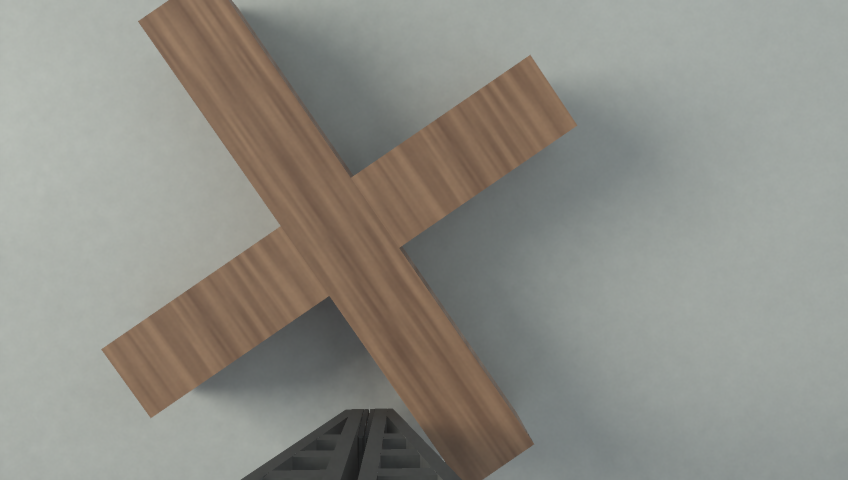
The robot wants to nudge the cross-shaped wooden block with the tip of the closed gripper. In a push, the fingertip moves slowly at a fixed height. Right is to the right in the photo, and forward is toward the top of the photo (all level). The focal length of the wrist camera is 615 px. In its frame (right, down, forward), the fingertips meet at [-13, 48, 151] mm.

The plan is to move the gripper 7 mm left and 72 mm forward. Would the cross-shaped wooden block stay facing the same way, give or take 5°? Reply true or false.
true

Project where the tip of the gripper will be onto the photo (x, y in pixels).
[341, 142]

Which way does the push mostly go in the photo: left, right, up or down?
up

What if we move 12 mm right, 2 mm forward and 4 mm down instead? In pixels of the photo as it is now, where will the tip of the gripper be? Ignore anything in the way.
[417, 423]

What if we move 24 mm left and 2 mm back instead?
[272, 444]

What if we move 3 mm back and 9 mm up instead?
[367, 463]

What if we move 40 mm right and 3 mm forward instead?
[531, 424]
